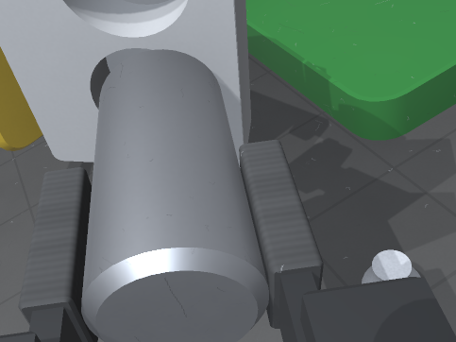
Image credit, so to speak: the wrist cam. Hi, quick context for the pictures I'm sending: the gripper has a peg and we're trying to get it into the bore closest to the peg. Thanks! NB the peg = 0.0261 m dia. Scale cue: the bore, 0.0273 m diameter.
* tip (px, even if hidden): (161, 100)
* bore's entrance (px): (148, 99)
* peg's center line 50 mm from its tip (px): (175, 293)
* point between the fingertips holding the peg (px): (168, 186)
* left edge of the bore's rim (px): (90, 78)
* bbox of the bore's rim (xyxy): [90, 48, 208, 141]
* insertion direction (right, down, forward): [0.16, -0.76, 0.63]
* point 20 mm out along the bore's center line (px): (126, 164)
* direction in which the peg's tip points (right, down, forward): [-0.10, -0.67, 0.73]
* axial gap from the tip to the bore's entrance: 3.3 mm
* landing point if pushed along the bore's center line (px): (164, 90)
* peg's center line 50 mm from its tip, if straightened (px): (91, 313)

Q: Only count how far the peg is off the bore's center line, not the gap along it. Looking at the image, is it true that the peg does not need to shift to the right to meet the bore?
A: Yes

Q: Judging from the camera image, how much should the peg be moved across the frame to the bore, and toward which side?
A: 2.7 mm toward the left

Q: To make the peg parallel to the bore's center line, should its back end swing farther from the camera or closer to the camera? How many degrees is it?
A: farther, 12 degrees

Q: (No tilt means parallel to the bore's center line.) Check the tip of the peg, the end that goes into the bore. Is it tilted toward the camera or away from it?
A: Away from it

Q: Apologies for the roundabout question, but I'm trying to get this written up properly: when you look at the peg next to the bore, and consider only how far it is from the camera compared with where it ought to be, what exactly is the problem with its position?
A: It's too close to the camera

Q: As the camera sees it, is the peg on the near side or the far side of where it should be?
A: the near side

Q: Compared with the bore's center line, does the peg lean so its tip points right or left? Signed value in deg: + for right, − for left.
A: -12

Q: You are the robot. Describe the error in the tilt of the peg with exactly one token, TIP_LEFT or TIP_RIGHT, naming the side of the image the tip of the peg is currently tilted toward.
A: TIP_LEFT
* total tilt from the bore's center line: 17 degrees
